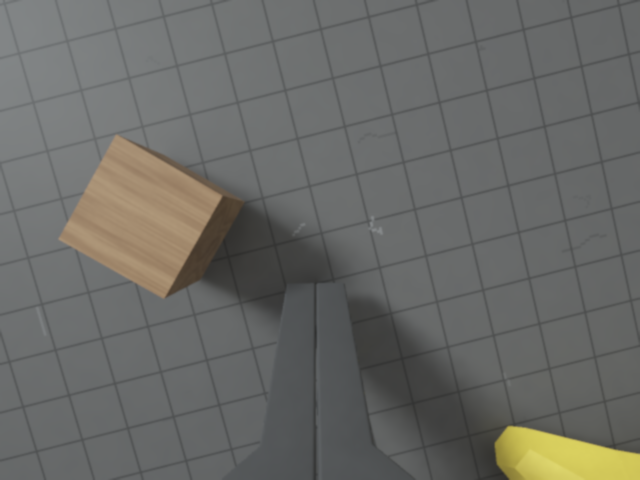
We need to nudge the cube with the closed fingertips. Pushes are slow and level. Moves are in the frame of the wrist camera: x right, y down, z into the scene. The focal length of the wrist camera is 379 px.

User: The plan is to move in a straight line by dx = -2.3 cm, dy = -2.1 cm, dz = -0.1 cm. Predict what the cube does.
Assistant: It slides, and turns counterclockwise by about 25° (seen from above).

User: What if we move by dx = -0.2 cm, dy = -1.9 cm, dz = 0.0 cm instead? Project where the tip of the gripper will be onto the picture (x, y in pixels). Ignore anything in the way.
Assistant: (309, 223)
